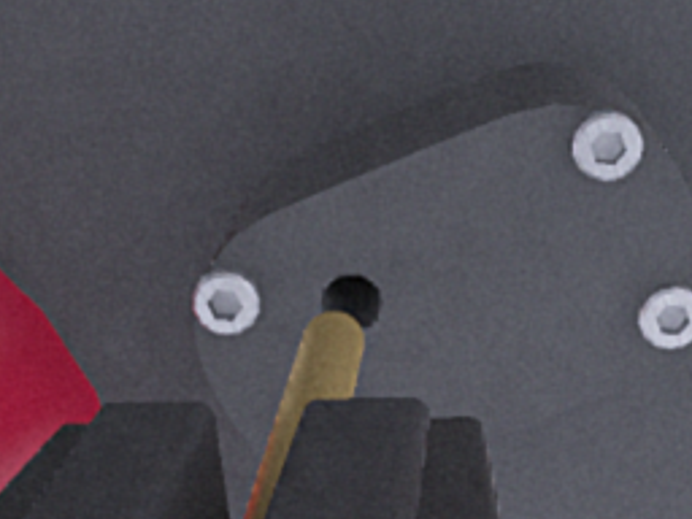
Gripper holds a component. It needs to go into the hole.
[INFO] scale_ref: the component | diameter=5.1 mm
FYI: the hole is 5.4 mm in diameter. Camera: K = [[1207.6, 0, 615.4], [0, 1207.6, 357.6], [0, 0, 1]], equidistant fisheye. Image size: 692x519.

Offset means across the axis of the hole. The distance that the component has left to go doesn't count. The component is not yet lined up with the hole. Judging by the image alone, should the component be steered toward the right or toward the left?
Toward the right
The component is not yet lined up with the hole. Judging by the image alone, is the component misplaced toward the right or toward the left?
Toward the left
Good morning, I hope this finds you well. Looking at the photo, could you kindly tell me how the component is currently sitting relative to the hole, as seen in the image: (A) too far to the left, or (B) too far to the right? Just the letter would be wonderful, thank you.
A
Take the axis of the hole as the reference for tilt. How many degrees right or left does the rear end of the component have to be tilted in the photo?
2.2° right.
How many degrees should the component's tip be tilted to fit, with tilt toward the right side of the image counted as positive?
-2.2°
